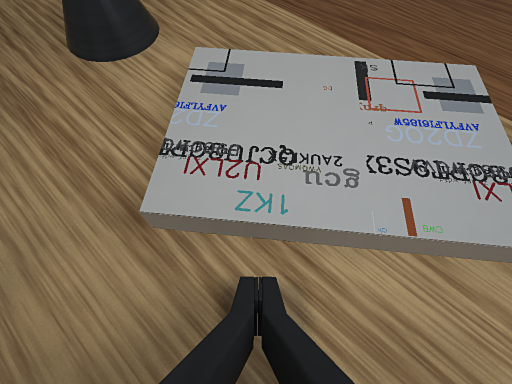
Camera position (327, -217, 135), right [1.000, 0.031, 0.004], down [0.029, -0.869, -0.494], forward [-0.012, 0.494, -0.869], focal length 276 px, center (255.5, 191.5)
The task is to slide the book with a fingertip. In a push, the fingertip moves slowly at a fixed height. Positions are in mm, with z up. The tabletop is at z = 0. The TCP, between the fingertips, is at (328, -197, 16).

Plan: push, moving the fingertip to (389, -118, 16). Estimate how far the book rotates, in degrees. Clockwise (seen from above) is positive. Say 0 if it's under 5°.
-18

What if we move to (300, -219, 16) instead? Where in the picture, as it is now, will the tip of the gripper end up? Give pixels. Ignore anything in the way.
(180, 353)

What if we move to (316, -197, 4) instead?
(230, 296)

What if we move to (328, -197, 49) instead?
(259, 274)
